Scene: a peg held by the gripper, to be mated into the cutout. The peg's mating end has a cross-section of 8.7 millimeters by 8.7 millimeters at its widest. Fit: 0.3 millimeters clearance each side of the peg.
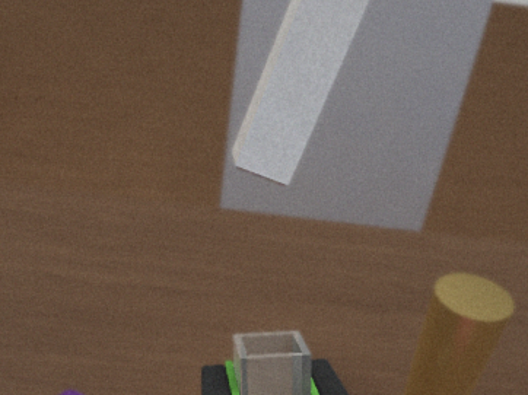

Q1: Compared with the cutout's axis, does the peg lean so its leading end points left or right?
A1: left

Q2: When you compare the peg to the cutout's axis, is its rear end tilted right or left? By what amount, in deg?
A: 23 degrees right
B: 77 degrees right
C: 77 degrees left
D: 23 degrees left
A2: A

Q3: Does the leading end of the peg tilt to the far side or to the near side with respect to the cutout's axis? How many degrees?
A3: far side, 6 degrees

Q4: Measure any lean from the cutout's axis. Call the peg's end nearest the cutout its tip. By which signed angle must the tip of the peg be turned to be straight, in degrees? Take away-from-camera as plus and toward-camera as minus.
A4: -6°

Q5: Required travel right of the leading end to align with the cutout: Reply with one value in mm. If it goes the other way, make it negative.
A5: 2

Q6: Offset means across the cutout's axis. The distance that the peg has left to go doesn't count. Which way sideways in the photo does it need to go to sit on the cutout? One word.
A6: right

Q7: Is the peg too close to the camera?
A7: Yes.

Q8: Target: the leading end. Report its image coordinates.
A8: [258, 170]

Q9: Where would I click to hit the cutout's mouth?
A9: [270, 344]

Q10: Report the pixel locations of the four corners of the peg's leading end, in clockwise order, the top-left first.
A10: [233, 155], [277, 172], [283, 186], [236, 168]

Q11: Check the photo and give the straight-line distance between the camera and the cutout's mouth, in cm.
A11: 12.9 cm

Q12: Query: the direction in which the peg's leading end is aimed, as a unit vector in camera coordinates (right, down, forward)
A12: [-0.37, 0.83, 0.42]

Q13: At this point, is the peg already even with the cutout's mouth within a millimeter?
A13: no

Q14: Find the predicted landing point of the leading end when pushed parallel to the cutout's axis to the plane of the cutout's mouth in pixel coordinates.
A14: [259, 353]

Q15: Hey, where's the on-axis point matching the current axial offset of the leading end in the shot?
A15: [269, 166]
